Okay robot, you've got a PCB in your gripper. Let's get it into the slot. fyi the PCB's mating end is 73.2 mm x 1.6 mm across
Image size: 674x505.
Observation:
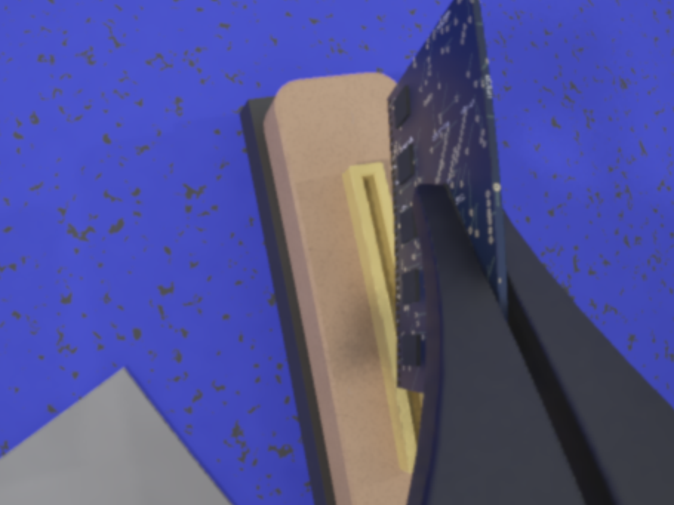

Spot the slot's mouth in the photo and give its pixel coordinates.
(399, 316)
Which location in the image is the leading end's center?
(396, 238)
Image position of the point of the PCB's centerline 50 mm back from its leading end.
(467, 194)
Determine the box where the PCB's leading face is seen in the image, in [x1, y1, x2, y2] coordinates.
[386, 104, 402, 381]
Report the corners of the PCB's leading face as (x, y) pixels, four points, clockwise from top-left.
(386, 104), (392, 104), (402, 381), (396, 381)
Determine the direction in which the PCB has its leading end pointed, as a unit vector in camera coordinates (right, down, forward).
[-0.03, 0.18, 0.98]
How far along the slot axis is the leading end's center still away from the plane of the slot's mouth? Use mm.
7.4 mm
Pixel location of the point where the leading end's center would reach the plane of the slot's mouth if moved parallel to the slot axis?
(386, 243)
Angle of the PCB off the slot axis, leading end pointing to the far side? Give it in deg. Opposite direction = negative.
6.3
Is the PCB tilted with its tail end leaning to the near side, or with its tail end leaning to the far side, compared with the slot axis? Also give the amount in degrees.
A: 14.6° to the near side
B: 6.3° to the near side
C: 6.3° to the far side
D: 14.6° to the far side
B
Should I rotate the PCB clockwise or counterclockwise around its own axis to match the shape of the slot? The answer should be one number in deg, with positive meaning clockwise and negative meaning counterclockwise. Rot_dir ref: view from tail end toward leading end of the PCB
-10.7
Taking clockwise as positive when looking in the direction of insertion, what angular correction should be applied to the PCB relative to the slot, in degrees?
-10.7°
